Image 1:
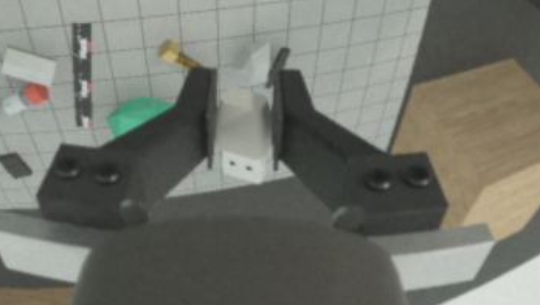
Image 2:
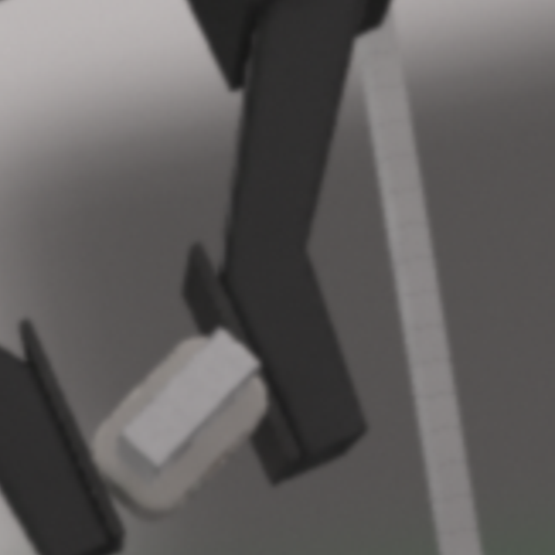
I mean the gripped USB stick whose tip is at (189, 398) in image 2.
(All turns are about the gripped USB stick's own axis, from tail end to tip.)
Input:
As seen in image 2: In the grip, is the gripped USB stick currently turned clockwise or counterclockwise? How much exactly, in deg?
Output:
22.5 deg counterclockwise

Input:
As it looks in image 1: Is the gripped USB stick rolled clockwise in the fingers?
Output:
Yes
